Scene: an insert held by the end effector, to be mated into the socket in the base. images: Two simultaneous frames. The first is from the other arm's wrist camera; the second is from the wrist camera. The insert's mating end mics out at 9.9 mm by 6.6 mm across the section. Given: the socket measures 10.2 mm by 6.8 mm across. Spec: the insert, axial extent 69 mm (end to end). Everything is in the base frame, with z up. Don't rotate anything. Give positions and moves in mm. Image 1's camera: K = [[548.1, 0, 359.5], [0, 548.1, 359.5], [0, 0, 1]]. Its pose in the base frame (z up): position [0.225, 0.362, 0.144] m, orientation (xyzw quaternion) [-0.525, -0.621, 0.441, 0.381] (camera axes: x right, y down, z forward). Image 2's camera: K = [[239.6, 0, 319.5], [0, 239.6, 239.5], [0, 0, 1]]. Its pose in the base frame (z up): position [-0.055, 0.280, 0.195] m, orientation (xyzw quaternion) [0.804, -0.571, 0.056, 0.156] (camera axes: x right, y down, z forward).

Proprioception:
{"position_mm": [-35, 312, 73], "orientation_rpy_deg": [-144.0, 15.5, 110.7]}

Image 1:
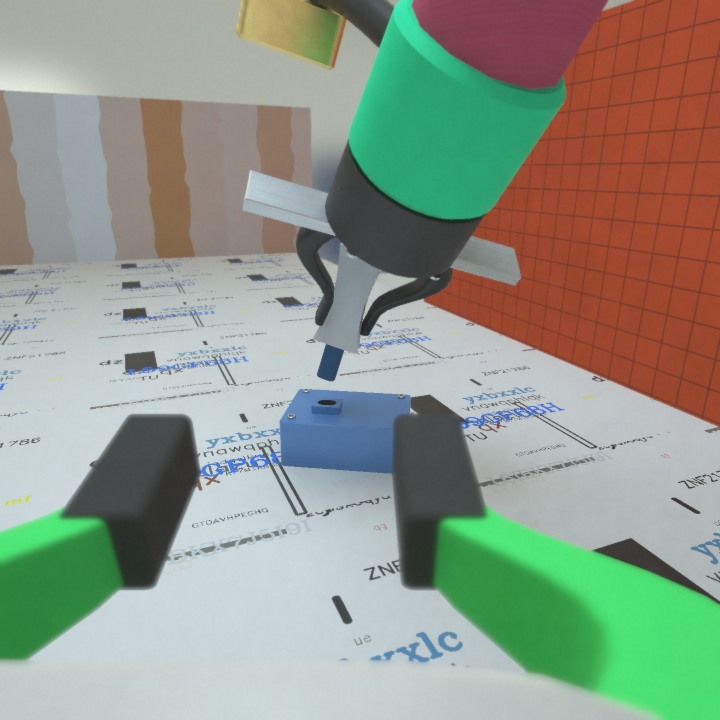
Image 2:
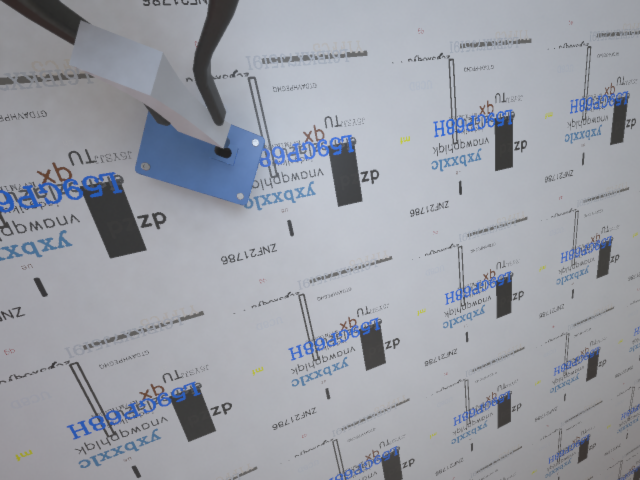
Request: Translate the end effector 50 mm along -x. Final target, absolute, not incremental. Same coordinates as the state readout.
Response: [-85, 312, 73]

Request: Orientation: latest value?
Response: [-144.0, 15.5, 110.7]
